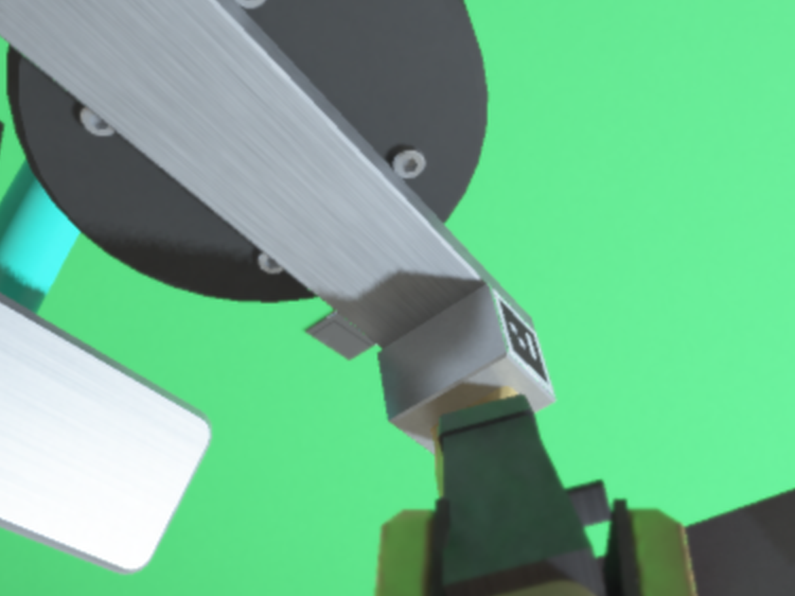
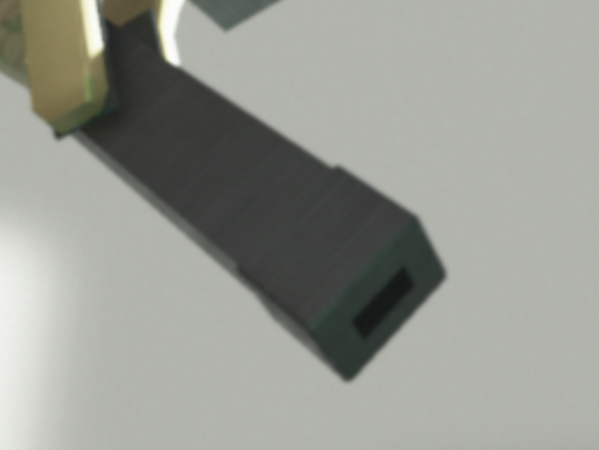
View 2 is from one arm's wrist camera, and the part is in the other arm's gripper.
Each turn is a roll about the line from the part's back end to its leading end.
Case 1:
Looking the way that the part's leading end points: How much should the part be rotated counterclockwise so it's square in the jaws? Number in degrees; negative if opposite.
-14
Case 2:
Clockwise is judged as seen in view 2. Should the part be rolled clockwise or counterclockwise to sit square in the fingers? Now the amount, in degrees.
Counterclockwise, 14°
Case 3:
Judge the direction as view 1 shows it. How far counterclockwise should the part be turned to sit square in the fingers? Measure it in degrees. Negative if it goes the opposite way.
-14
